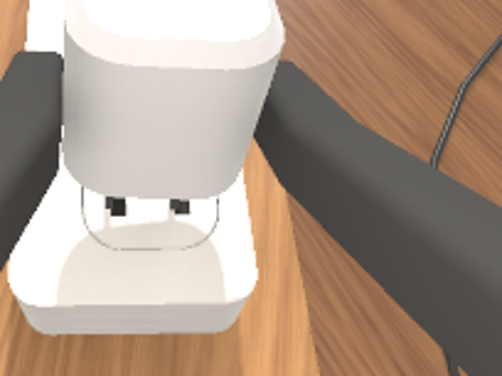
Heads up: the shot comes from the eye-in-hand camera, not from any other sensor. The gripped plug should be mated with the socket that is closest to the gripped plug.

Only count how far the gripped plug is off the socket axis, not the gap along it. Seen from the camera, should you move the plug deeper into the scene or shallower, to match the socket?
Deeper
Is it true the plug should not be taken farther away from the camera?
No
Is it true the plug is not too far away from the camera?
Yes
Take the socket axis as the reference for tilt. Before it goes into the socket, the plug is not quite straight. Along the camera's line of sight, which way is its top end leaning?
Away from the camera
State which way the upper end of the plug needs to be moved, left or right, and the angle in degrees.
Left, 4.0 degrees
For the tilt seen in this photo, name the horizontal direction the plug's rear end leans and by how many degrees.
Right, 4.0°
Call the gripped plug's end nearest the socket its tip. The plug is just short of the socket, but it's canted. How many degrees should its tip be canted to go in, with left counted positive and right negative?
-4.0°
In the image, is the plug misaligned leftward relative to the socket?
Yes
